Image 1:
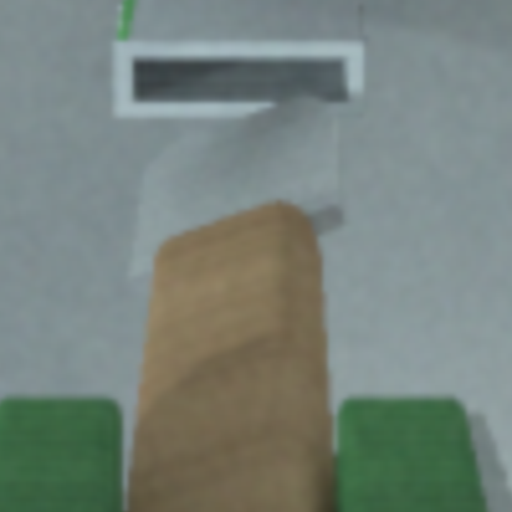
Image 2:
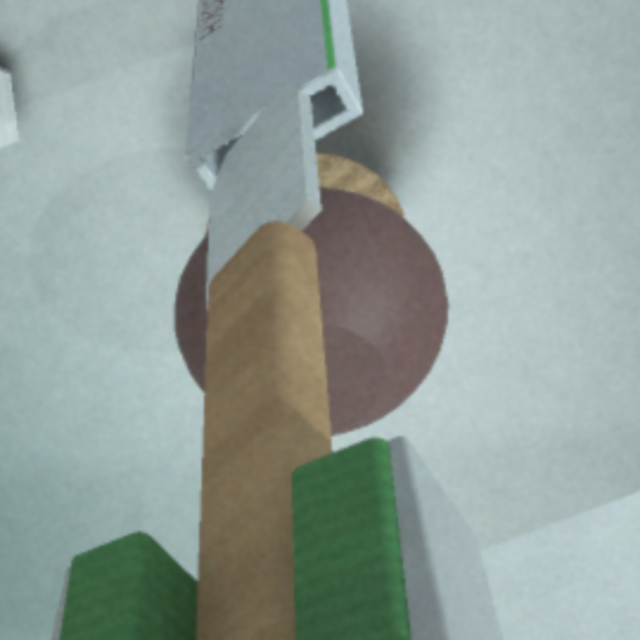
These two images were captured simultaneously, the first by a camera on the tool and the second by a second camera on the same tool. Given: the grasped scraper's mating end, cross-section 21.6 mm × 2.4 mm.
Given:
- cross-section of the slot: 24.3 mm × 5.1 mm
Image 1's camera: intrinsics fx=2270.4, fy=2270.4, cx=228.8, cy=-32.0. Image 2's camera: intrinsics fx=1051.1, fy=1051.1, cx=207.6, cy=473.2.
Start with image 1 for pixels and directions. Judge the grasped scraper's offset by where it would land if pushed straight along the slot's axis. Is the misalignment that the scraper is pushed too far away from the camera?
Yes
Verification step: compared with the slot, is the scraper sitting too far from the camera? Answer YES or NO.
YES
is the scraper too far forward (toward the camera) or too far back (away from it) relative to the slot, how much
too far back, 4 mm
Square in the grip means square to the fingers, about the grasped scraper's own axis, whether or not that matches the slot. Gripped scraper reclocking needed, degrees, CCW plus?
-21°
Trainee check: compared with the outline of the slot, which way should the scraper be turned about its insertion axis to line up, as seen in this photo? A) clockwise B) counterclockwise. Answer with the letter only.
A
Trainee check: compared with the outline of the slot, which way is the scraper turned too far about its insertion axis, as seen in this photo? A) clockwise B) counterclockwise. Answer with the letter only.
B
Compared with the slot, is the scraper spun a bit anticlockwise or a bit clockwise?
anticlockwise
